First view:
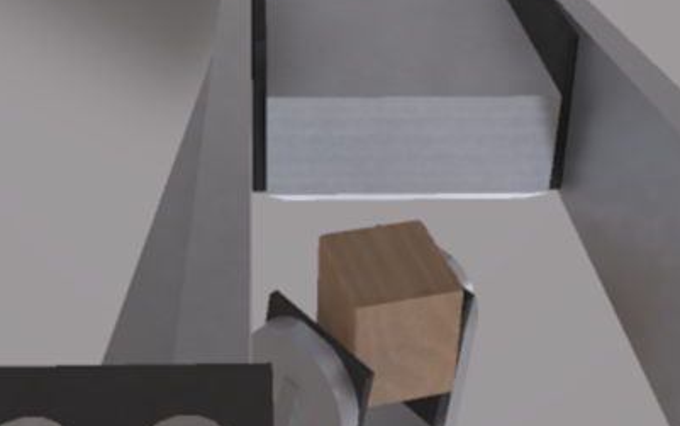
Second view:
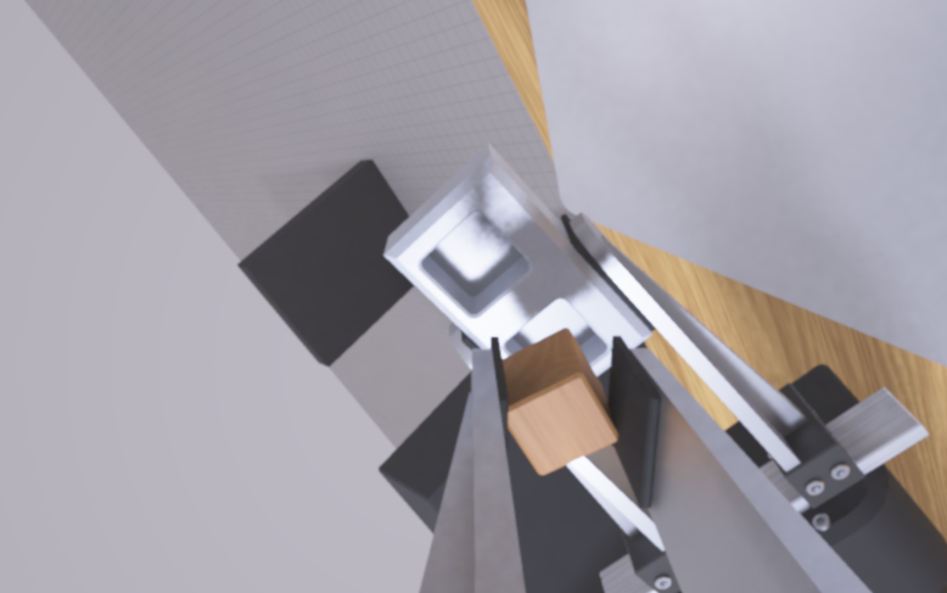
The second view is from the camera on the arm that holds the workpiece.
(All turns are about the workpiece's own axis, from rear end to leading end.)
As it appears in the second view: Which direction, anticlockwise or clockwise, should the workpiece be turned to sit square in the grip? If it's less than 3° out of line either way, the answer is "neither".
Clockwise
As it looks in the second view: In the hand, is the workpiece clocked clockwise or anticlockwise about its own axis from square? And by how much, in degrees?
30° anticlockwise
